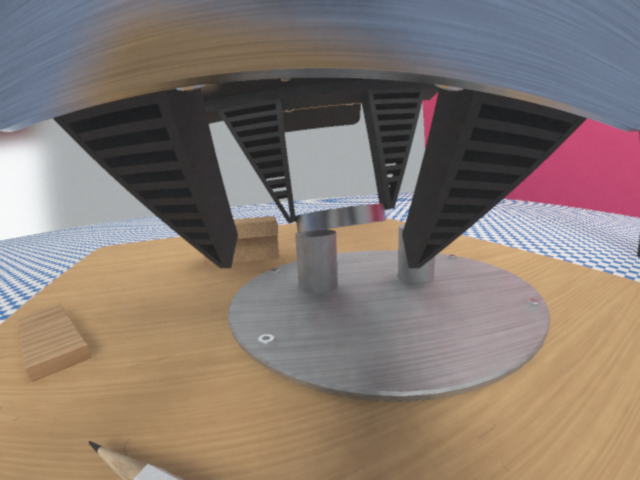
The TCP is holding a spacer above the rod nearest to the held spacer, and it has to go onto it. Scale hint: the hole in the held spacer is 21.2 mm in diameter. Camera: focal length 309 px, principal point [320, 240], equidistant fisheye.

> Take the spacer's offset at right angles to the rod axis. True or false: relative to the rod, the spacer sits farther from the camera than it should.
False

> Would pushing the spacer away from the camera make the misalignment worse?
No

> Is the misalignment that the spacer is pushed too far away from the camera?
No

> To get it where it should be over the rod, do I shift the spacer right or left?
left

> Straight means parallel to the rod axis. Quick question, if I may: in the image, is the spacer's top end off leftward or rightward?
It is off 6° leftward.

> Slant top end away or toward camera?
toward

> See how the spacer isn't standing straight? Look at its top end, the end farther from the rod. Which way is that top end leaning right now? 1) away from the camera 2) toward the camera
1

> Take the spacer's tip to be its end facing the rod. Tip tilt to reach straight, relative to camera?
10° away from the camera.
